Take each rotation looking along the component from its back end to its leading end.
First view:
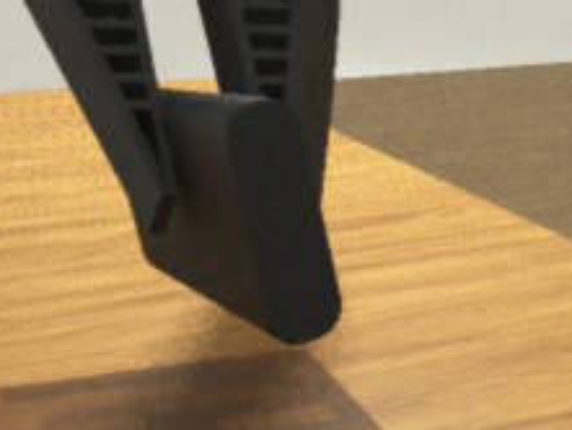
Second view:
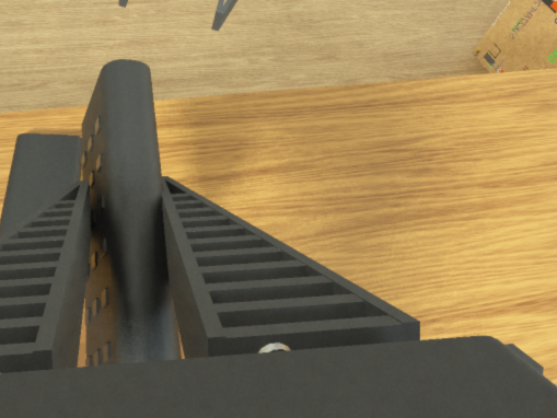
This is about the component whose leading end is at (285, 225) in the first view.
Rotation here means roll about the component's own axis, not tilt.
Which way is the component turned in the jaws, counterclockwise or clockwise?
clockwise
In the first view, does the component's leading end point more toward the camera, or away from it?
toward
